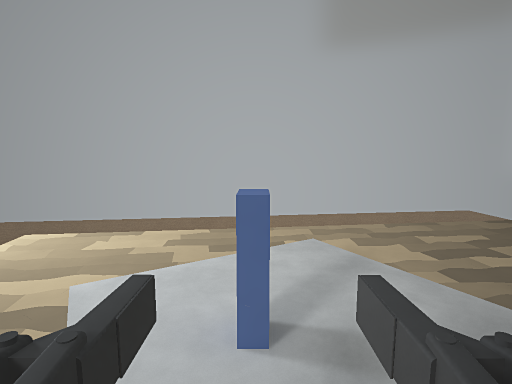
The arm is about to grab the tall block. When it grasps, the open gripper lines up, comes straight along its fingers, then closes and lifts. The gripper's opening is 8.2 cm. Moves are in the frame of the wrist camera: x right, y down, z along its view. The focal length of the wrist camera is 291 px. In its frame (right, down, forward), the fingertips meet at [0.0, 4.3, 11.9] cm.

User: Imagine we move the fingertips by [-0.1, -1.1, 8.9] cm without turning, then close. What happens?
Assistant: The fingers miss it, and close on air.
